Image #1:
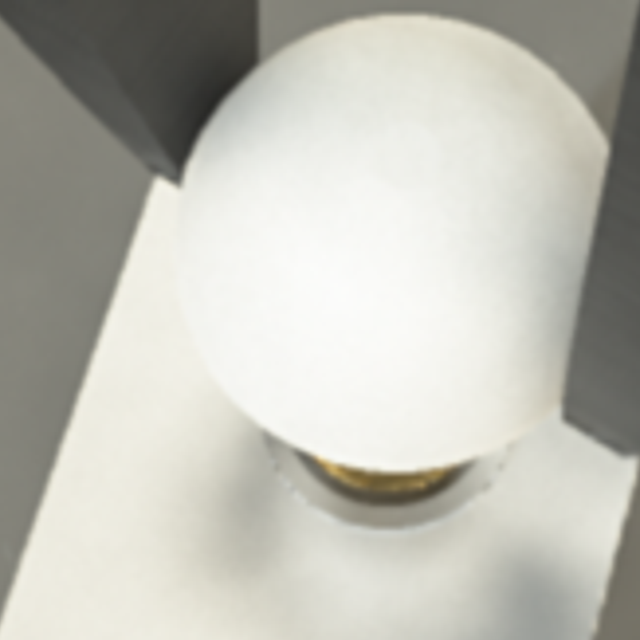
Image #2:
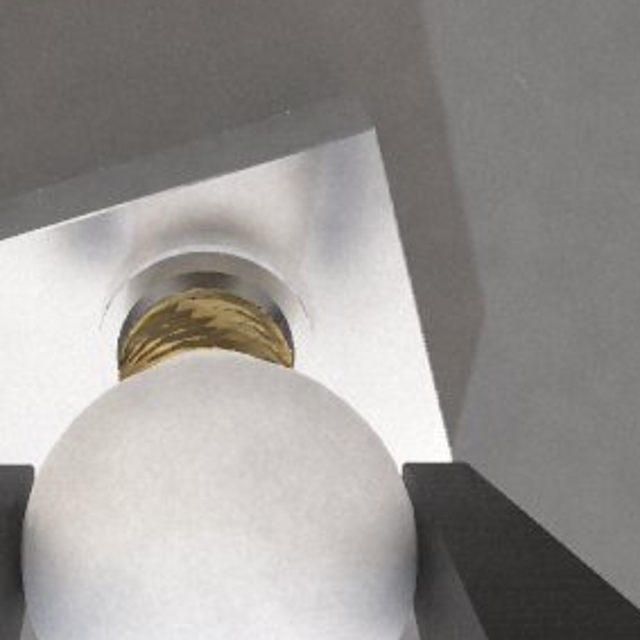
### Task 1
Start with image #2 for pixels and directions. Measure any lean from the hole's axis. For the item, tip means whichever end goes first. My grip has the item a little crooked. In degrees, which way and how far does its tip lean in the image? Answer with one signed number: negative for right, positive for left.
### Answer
2°
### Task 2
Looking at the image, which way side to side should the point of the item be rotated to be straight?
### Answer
Right
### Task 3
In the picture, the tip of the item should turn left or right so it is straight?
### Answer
right
